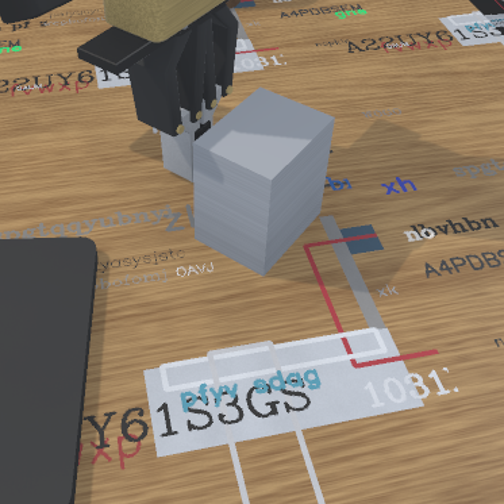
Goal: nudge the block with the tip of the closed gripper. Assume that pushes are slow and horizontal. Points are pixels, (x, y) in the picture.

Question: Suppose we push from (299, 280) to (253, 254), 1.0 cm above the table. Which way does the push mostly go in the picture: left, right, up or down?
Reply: left

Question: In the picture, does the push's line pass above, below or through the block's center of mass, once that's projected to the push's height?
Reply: Below it

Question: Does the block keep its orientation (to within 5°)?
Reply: No.
